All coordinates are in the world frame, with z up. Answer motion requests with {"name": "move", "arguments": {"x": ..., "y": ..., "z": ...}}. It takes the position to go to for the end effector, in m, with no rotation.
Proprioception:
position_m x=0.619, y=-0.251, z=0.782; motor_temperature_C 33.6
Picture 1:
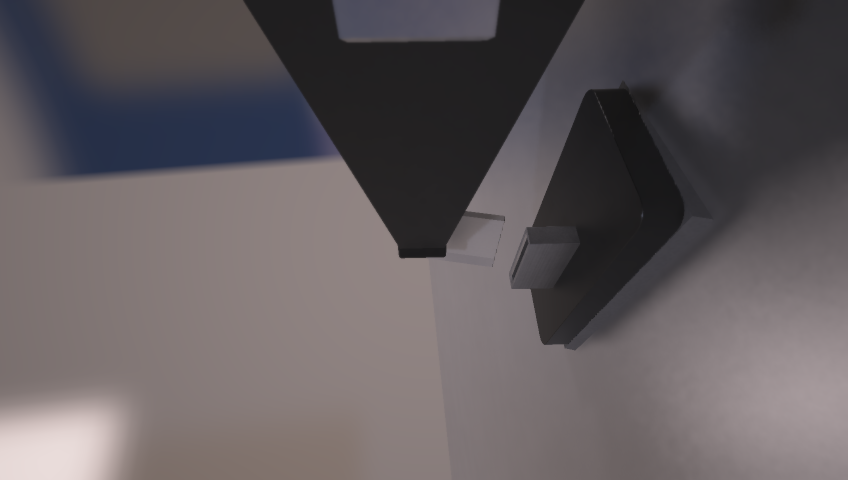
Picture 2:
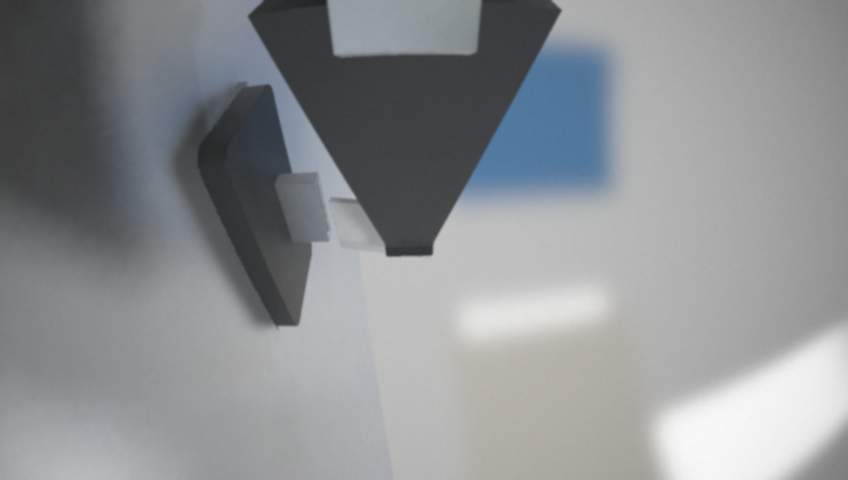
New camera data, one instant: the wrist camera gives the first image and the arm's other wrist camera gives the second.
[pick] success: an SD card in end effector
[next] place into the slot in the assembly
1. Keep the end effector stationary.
{"name": "move", "arguments": {"x": 0.619, "y": -0.251, "z": 0.782}}
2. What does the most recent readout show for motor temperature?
33.6 C
